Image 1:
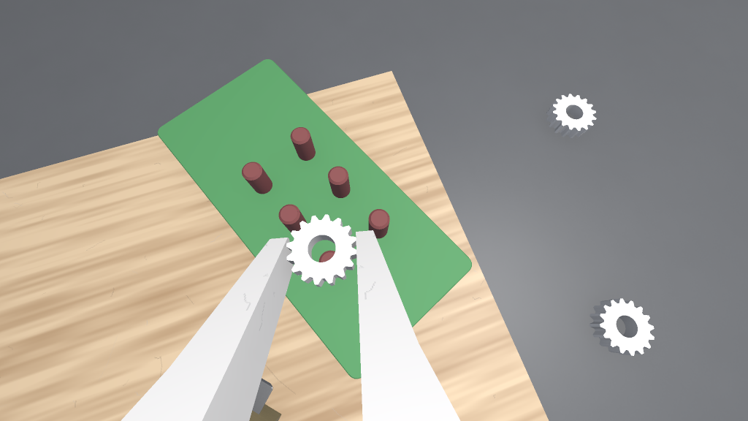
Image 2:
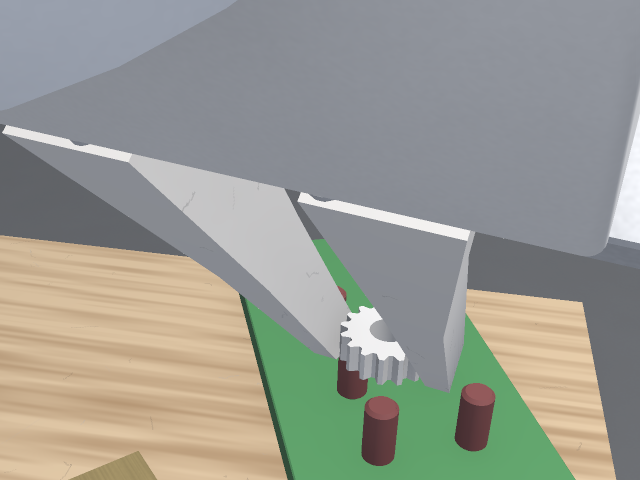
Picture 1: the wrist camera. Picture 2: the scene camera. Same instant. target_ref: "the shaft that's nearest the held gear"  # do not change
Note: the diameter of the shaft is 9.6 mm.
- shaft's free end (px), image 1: (329, 261)
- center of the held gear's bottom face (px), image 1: (324, 252)
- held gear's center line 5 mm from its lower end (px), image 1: (322, 250)
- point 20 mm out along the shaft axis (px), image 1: (323, 251)
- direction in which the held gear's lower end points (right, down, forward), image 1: [-0.01, 0.32, 0.95]
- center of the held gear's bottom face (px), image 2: (386, 354)
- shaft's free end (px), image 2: (382, 405)
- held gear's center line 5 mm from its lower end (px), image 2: (387, 338)
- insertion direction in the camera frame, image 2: [-0.03, 0.86, 0.50]
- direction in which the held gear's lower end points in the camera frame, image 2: [-0.03, 0.86, 0.50]
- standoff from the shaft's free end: 17.6 mm
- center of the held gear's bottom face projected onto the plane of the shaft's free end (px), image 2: (382, 405)
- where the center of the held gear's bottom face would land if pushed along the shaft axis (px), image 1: (329, 261)
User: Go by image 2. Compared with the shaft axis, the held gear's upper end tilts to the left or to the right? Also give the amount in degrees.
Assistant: 0°
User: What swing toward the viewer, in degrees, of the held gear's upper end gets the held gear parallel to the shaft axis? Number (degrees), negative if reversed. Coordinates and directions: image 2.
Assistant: 0
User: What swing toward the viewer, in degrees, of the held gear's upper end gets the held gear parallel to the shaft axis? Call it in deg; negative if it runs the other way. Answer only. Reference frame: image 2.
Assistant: 0
